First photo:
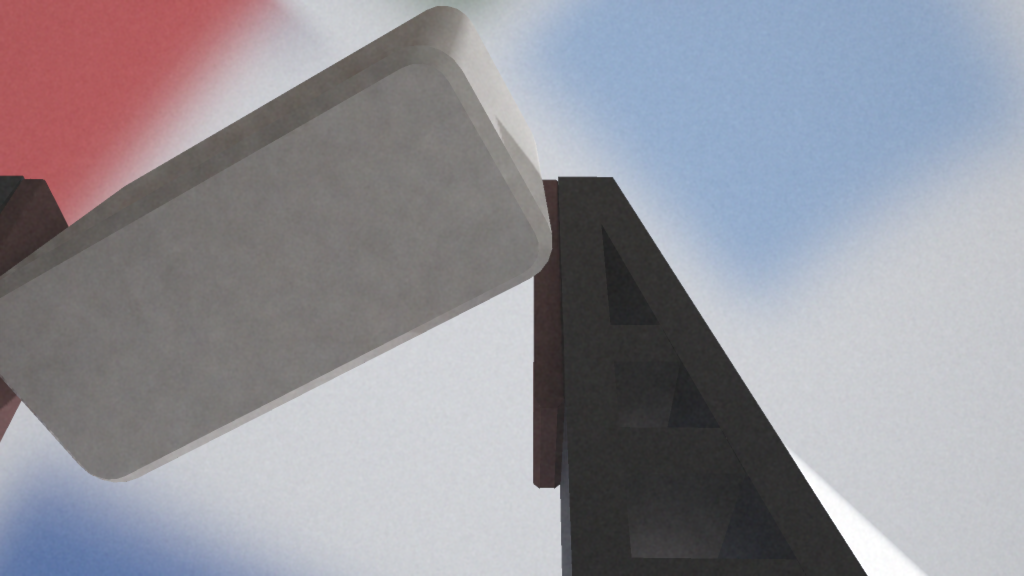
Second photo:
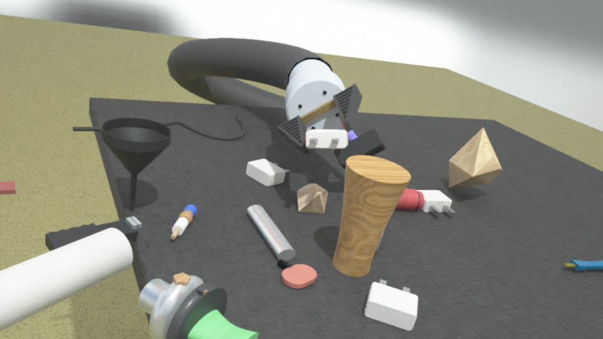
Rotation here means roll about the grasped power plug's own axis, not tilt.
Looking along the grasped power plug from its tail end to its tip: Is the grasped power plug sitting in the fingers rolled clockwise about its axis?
no
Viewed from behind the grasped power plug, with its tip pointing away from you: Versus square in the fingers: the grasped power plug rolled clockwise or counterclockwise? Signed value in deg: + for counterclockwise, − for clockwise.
28
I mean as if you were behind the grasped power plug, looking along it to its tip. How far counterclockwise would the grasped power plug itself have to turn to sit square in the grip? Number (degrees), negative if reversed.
-28
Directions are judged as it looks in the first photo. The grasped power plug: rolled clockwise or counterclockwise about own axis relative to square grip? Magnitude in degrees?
counterclockwise, 28°
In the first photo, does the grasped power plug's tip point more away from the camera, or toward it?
away
